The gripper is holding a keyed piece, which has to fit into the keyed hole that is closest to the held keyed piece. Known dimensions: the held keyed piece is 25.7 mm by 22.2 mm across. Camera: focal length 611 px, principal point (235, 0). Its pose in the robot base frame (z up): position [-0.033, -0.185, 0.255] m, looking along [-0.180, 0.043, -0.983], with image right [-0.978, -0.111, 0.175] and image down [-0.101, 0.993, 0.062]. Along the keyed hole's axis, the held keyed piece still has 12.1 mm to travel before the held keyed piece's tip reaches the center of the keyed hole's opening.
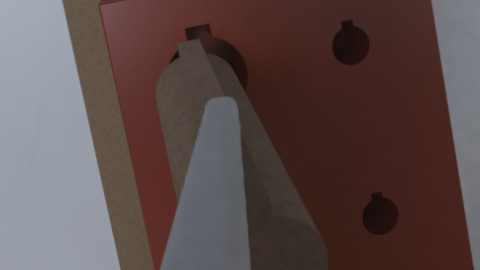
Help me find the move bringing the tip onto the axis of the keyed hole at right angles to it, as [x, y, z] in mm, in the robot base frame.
[-4.1, -1.6, 0.0]
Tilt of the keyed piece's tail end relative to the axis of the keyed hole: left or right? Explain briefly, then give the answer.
Tip at (197, 91)
50 mm back along its center line: (238, 205)
If it were straight, that would be at (227, 147)
The difference has a component of 12.2 px right
At about 5.26 px/mm, that's 12.2 / 5.26 = 2.3 mm
Its tail end leans asin(2.3 / 50) = 3° that way, so its tip points left
Answer: right
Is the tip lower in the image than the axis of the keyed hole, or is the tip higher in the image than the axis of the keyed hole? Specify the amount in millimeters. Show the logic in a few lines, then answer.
Tip at (197, 91), keyed hole at (207, 77)
Gap along the axis ≈ 12.1 mm
Pushed straight in, it lands at (192, 82)
Its miss has a component of 3.9 px down in the image
Scale that way ≈ 3.46 px/mm
Offset = 3.9 / 3.46 = 1.1 mm
Answer: 1.1 mm lower
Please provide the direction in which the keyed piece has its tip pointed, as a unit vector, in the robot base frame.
[0.07, -0.23, -0.97]
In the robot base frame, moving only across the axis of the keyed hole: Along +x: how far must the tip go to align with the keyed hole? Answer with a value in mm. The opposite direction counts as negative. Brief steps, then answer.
Move right ≈ 4.3 mm, along [-0.99, -0.11, 0.00]
Move down in the image ≈ -1.1 mm, along [-0.11, 0.99, 0.00]
x: 4.3 × -0.99 + -1.1 × -0.11 = -4.1 mm
Answer: -4.1
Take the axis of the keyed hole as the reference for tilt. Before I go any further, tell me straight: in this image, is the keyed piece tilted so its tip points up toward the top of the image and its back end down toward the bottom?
Yes
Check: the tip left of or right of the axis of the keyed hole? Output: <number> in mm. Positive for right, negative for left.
-4.3
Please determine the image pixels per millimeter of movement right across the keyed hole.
3.5
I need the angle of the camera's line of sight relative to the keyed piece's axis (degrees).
27
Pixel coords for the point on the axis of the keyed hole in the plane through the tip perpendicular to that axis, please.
(213, 86)
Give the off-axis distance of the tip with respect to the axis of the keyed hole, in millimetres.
4.4
